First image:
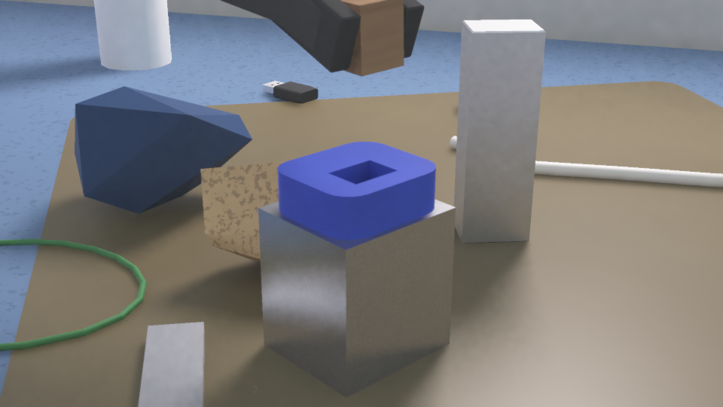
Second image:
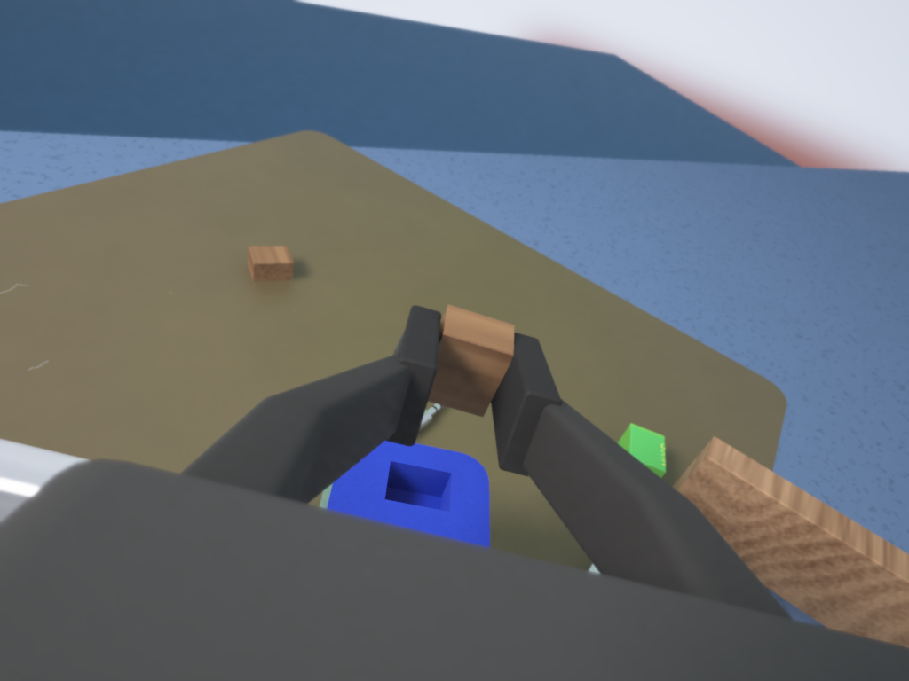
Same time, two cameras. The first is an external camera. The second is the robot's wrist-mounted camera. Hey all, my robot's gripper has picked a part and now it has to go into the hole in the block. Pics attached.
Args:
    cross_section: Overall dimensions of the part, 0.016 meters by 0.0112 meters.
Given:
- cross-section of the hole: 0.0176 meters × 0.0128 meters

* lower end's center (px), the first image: [370, 67]
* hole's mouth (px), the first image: [363, 171]
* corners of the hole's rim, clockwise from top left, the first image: [328, 173], [369, 160], [397, 170], [356, 184]
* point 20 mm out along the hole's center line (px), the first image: [363, 109]
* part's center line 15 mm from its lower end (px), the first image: [369, 16]
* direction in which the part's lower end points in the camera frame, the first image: [0.03, 0.91, 0.41]
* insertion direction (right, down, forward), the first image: [0.00, 0.92, 0.39]
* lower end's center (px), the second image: [452, 391]
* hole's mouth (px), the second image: [419, 485]
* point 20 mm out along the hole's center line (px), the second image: [437, 438]
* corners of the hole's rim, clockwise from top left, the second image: [390, 460], [451, 473], [449, 511], [384, 499]
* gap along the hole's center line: 34 mm
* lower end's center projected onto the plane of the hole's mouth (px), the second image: [421, 475]
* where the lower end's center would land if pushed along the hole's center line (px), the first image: [370, 174]
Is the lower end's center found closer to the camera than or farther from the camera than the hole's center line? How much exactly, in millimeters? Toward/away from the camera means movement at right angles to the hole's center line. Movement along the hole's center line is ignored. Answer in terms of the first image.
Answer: closer, 3 mm
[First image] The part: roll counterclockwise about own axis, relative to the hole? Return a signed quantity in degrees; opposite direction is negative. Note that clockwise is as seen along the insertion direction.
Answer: -3
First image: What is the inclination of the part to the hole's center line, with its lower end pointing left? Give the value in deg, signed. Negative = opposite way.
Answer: -2
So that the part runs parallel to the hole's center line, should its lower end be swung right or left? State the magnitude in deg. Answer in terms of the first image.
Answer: left, 2°
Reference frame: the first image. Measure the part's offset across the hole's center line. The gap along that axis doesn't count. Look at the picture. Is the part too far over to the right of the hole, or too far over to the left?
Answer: right
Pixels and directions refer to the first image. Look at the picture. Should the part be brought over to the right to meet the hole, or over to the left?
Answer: left
